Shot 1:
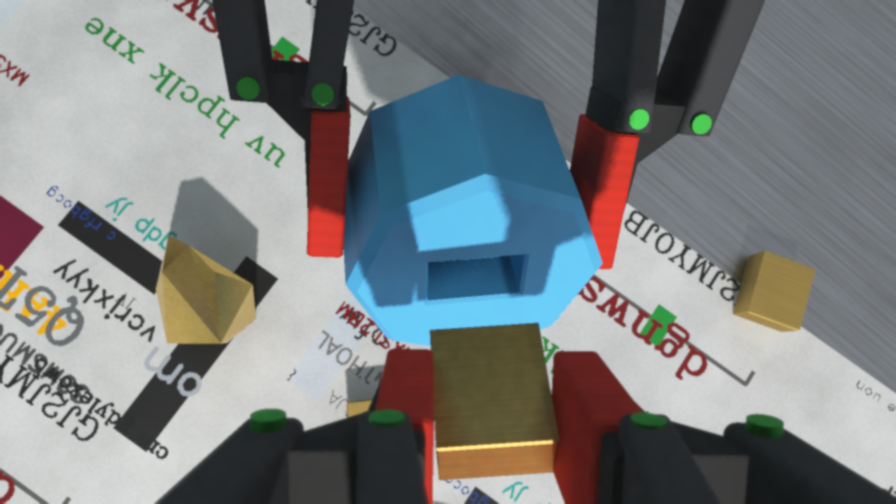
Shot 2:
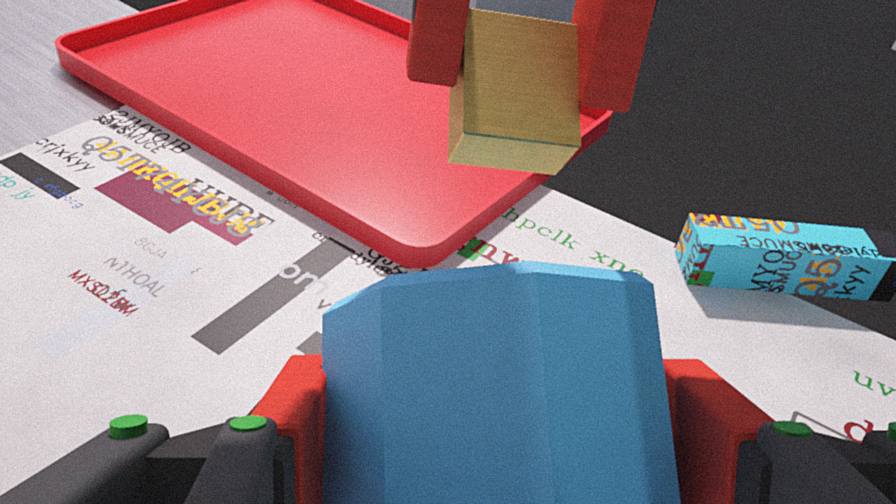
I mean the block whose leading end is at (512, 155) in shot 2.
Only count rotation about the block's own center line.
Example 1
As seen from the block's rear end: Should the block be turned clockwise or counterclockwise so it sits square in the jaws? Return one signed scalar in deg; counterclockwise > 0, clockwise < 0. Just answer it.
-4
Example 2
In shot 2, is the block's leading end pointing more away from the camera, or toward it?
Toward
